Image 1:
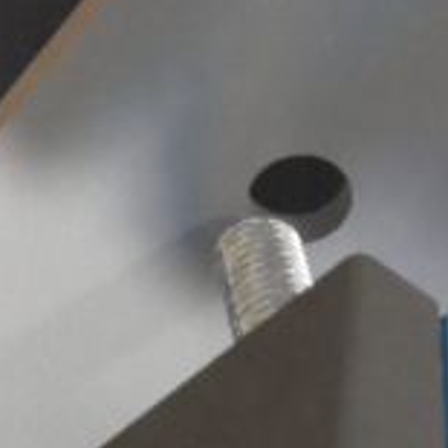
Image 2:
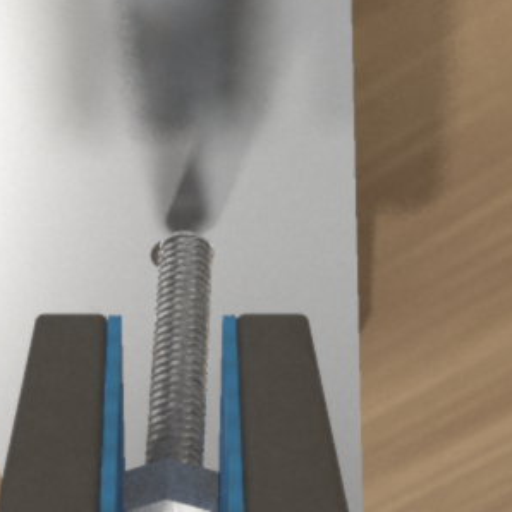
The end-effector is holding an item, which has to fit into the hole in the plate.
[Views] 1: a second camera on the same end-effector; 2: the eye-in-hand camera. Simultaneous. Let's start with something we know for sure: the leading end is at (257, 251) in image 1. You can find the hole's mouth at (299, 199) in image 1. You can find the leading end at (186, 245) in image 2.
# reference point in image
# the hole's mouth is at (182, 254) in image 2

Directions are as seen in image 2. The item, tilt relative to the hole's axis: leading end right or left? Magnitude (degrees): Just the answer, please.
5 degrees right

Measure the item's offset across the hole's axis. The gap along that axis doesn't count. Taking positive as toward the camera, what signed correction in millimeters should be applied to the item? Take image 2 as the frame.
-2.6 mm

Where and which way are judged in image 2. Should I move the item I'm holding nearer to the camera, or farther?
I should move it farther.
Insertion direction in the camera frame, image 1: [-0.09, -0.44, 0.89]
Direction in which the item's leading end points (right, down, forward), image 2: [0.05, -0.73, 0.68]
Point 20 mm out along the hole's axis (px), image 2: (194, 497)
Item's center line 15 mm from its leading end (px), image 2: (176, 429)

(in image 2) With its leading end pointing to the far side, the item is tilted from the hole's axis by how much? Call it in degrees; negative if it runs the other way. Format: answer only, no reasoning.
-1
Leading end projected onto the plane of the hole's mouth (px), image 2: (185, 232)
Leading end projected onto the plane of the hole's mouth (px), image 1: (255, 236)
